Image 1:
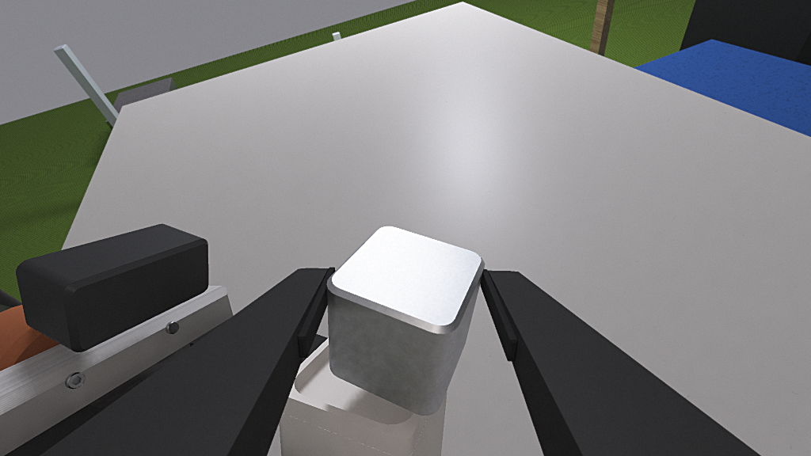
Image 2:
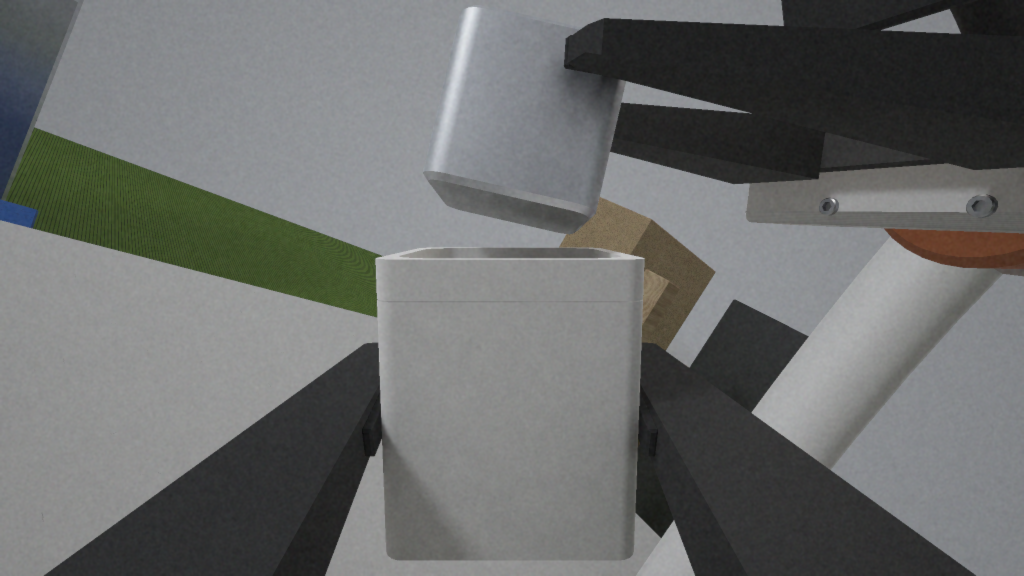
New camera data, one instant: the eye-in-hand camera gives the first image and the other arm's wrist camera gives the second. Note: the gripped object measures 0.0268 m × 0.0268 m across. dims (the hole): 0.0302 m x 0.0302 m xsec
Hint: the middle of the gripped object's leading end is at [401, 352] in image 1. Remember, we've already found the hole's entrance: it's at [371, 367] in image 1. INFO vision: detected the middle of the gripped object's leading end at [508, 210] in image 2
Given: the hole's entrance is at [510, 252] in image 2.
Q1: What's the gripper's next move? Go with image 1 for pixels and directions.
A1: Swing the gripped object's tail end 15° to the far side, pivoting on its leading end. Move the gripped object 7.2 mm left and 2.8 mm to the far side. Then slide it straight in.
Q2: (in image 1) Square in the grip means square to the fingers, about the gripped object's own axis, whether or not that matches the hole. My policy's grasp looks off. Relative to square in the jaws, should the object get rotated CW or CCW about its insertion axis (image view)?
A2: CCW
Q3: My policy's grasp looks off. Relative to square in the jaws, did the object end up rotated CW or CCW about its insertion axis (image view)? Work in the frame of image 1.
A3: CW
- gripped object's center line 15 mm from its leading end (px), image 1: [406, 307]
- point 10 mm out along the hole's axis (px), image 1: [372, 333]
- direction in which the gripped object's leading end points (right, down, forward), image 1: [-0.08, 0.84, 0.54]
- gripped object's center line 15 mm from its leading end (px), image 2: [528, 125]
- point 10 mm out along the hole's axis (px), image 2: [510, 187]
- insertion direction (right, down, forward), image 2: [0.00, 0.99, 0.13]
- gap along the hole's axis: 6.7 mm
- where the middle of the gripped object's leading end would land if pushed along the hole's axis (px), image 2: [508, 249]
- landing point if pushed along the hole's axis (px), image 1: [399, 375]
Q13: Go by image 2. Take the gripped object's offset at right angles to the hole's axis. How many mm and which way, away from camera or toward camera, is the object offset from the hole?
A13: 7.7 mm away from the camera.
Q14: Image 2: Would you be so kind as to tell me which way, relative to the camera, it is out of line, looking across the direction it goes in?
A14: Away from the camera
